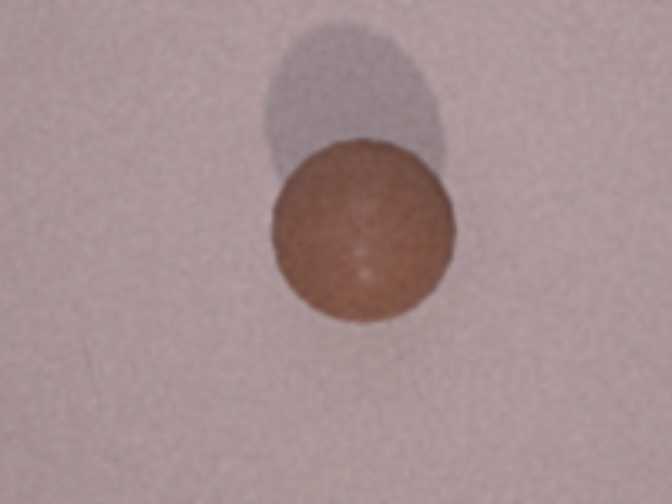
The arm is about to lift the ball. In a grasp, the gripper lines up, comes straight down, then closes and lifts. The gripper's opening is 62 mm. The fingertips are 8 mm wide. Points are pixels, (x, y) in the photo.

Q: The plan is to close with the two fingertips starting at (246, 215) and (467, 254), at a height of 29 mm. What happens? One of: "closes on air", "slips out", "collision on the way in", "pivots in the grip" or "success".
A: success
